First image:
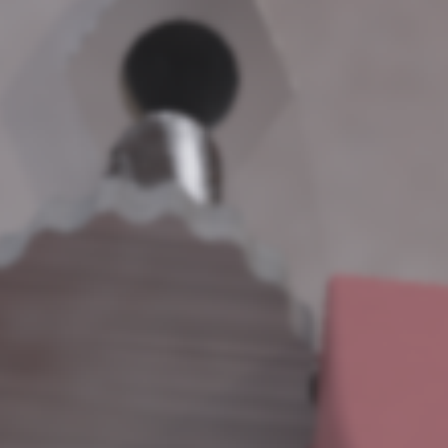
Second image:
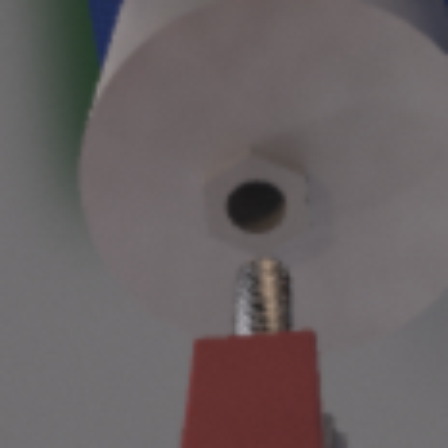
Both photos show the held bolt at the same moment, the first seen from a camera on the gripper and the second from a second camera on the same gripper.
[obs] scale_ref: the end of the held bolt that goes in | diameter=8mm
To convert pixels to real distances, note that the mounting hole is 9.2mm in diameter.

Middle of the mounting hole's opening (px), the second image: x=256, y=207
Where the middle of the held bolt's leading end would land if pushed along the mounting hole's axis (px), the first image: x=178, y=95
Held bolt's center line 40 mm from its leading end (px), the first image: x=123, y=411
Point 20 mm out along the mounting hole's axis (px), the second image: x=255, y=281

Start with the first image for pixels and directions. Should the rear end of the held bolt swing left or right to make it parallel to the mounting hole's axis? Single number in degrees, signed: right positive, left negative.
0
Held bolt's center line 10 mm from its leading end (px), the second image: x=263, y=324
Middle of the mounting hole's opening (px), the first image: x=179, y=80
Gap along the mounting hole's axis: 20.1 mm
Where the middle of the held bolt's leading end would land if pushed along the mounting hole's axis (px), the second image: x=263, y=206
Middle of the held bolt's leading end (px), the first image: x=164, y=172

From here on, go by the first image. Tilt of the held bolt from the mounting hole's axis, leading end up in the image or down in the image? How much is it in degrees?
0 degrees
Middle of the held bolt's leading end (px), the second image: x=263, y=281
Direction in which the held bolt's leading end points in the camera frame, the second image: [0.01, -0.50, 0.87]
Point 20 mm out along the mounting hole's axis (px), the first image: x=165, y=154
